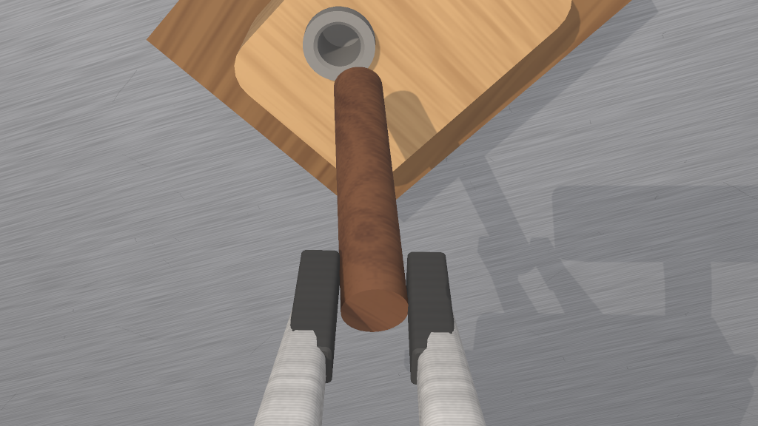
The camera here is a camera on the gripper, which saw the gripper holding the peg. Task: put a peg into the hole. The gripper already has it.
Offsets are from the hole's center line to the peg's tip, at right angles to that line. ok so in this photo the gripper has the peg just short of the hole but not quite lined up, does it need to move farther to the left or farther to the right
farther to the left

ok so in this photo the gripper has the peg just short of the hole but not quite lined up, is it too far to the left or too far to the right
too far to the right

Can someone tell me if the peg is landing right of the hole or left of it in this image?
It's landing right of it.

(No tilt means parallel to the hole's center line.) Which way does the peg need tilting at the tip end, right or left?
Right

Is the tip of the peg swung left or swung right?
It's swung left.

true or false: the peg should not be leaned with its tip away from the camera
false
